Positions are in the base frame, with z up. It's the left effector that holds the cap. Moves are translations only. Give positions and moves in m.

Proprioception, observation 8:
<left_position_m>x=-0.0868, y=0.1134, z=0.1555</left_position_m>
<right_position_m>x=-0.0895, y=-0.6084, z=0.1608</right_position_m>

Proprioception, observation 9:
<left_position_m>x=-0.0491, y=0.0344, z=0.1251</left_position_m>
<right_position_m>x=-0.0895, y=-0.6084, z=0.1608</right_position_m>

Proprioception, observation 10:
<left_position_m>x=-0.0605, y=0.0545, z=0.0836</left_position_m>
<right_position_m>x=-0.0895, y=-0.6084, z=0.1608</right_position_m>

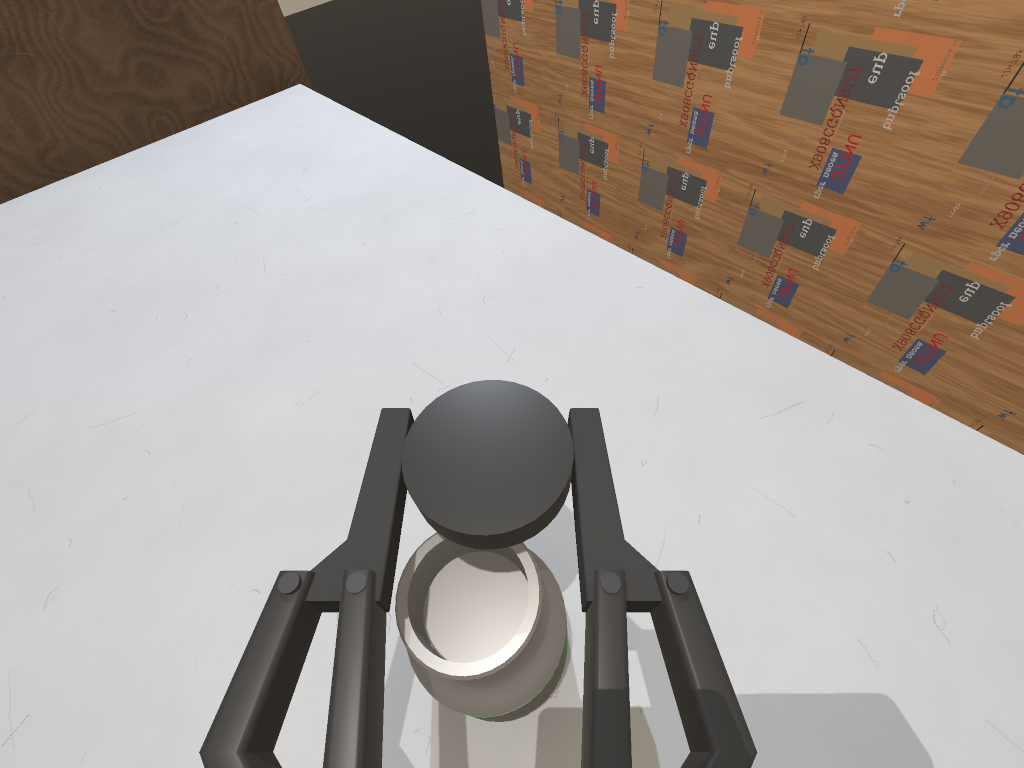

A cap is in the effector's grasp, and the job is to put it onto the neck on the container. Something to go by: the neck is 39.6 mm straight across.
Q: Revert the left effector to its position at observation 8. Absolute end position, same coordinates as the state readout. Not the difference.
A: x=-0.0868, y=0.1134, z=0.1555
